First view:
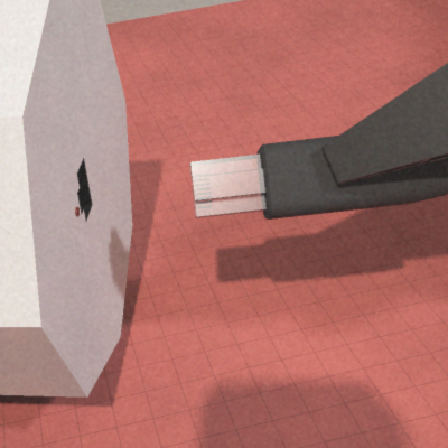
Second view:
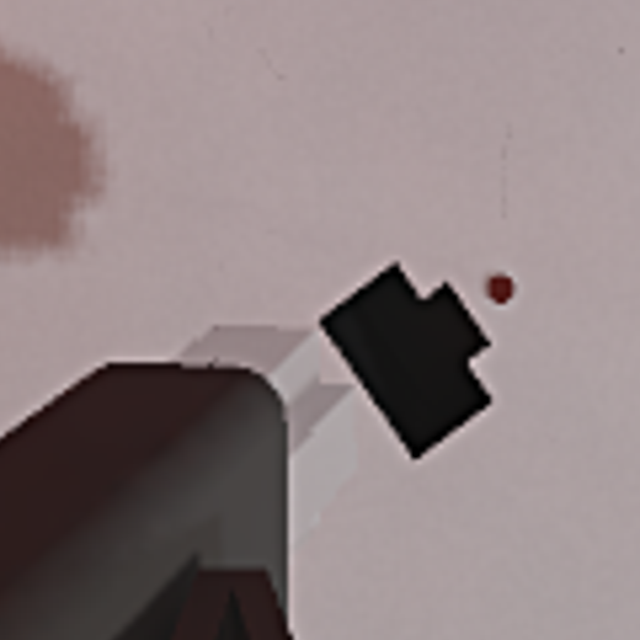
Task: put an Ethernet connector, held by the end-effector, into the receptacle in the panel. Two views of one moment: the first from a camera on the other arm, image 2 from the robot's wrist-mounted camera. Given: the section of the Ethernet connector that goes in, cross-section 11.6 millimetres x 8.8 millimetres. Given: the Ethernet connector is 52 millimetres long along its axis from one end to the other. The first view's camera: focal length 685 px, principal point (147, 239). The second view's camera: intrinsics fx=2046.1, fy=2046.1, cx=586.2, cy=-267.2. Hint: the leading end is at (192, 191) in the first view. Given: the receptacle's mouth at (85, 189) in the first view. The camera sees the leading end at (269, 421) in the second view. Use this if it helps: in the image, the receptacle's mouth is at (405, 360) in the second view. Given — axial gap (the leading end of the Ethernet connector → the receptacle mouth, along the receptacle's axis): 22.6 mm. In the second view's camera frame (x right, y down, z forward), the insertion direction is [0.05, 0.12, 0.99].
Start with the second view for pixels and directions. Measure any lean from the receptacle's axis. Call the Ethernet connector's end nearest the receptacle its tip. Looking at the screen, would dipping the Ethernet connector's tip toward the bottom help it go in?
Yes

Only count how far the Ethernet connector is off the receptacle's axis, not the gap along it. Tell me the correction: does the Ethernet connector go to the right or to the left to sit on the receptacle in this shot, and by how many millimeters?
To the right, 5.1 millimeters

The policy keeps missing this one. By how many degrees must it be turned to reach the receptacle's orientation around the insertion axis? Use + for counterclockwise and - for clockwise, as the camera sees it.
37°

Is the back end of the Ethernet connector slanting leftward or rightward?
It slants leftward.

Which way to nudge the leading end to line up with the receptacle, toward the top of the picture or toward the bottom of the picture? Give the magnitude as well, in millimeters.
0.3 mm down

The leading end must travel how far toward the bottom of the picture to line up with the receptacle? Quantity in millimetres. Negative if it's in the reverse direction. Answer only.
0.3
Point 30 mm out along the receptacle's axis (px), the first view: (225, 186)
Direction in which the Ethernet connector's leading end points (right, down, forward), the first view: [-0.99, 0.11, 0.06]
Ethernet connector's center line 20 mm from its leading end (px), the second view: (148, 542)
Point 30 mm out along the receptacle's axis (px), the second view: (331, 456)
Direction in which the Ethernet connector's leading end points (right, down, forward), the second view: [0.16, 0.02, 0.99]
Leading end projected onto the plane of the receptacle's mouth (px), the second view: (334, 355)
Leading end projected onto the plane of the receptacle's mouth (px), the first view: (91, 193)

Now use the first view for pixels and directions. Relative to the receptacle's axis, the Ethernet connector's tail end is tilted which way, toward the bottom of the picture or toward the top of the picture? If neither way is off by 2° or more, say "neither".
Up

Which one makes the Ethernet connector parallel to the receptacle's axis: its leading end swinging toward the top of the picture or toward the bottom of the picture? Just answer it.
Up
